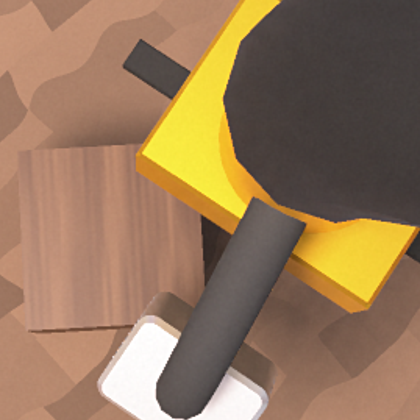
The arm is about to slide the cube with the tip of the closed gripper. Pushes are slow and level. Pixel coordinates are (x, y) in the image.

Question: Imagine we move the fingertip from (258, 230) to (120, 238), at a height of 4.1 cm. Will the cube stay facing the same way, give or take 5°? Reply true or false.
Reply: true

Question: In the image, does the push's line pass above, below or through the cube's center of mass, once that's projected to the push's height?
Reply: Through it

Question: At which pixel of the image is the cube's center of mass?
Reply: (113, 242)

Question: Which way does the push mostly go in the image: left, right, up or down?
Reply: left
